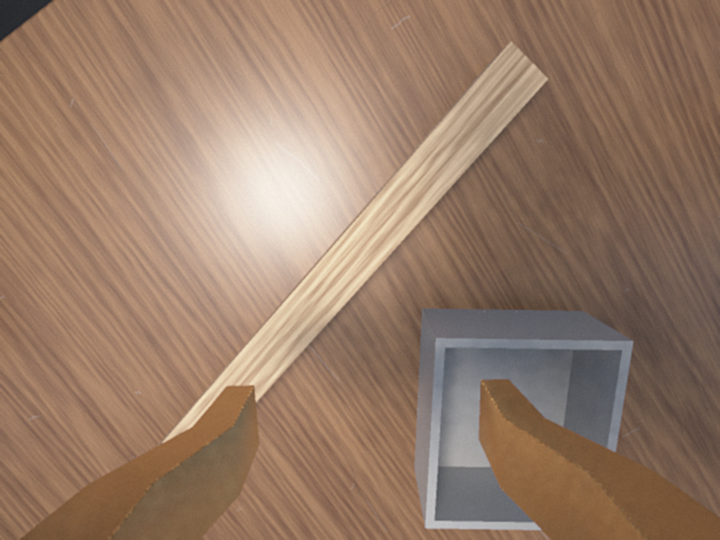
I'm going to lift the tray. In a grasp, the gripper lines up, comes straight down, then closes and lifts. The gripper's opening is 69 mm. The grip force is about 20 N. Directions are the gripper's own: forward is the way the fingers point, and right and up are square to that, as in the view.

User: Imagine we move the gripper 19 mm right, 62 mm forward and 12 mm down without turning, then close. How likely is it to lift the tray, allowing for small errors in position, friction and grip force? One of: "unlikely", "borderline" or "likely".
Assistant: borderline

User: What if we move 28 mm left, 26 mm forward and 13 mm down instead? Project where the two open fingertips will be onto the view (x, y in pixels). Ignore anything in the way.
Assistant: [202, 410] and [385, 406]

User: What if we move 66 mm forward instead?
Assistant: [291, 337] and [440, 333]
